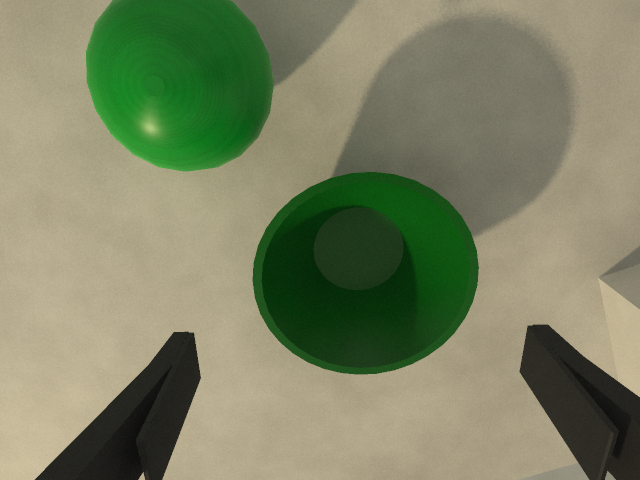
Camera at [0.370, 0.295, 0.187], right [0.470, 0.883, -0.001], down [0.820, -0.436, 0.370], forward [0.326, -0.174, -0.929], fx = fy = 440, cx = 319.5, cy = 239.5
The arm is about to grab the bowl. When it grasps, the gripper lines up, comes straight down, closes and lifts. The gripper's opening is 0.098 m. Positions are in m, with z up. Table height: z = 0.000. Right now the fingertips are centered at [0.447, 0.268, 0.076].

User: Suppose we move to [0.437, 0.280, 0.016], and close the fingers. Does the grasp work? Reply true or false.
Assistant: true

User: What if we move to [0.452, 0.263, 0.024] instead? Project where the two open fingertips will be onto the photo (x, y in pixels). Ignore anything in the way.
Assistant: [227, 291] and [461, 286]

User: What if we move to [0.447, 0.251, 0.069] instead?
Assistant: [160, 362] and [463, 356]
